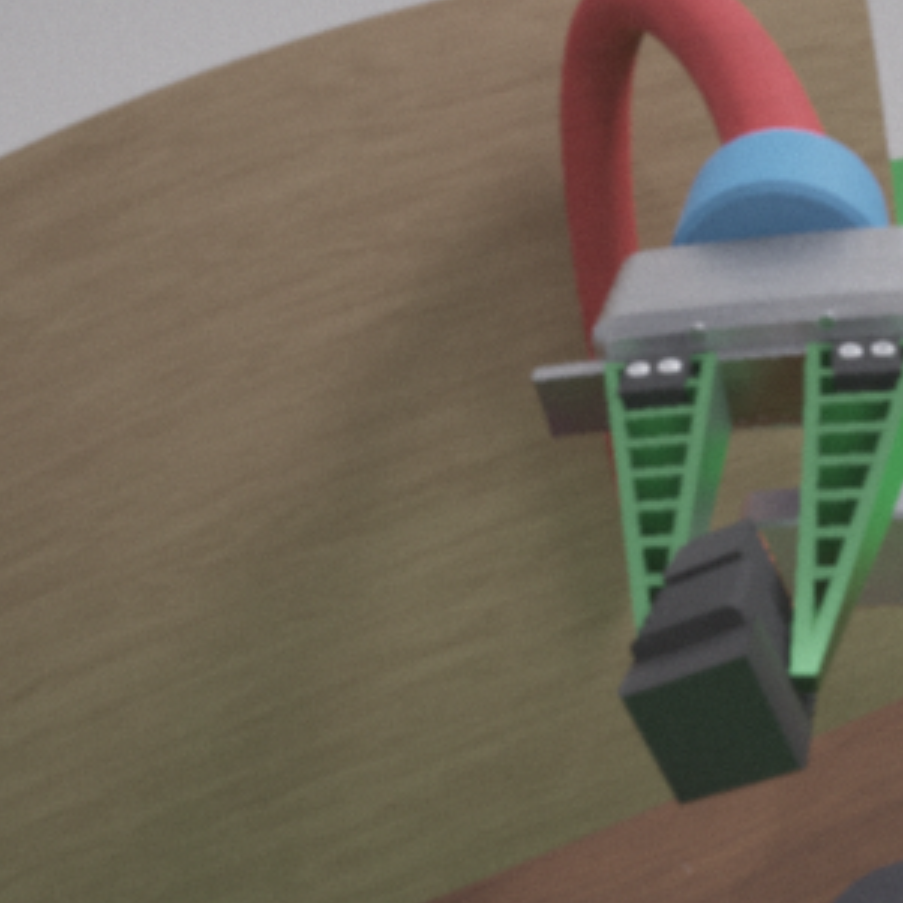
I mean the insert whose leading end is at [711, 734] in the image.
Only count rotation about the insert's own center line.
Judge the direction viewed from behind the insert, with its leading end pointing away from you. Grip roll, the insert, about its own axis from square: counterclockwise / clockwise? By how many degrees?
Clockwise, 19°
